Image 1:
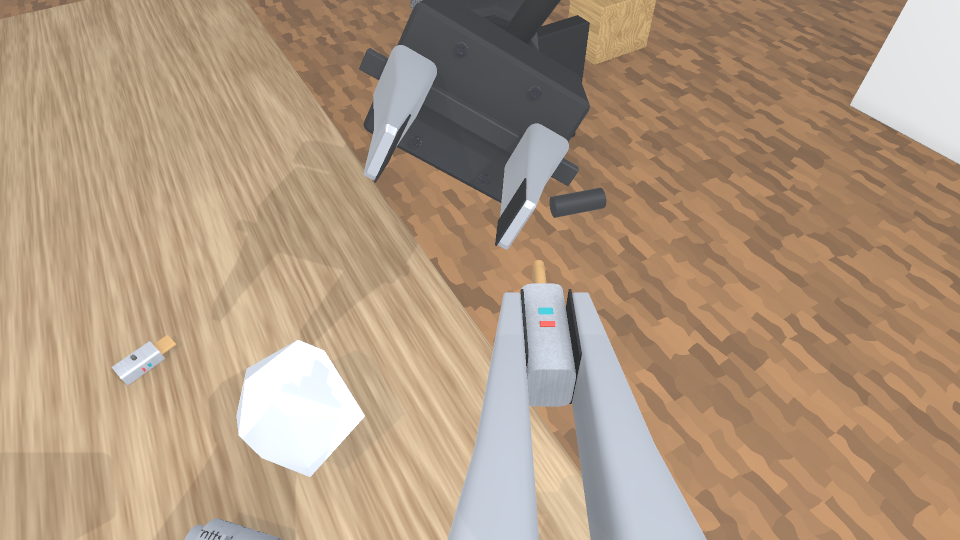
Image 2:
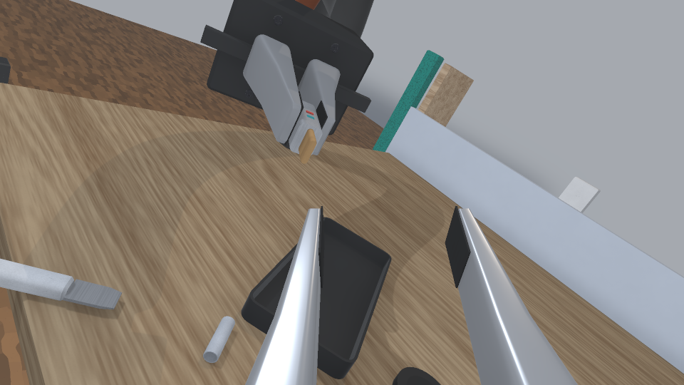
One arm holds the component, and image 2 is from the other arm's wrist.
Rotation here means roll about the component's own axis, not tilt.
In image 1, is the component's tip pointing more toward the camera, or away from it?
Away
